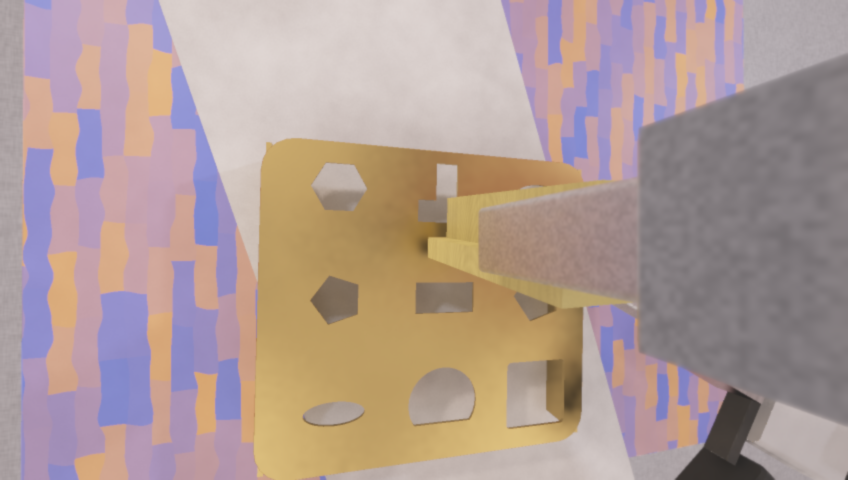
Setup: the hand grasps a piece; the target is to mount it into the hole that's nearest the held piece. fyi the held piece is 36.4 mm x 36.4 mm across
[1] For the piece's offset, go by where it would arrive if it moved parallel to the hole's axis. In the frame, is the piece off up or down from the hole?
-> down
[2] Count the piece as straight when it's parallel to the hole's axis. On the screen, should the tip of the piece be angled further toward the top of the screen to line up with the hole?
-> No
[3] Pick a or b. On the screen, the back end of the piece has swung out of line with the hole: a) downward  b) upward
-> a
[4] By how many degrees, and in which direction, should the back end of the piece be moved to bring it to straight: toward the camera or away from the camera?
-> 3°, toward the camera
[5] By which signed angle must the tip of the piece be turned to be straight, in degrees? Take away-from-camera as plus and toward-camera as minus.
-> +3°
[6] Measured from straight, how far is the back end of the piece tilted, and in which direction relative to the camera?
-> 3°, away from the camera
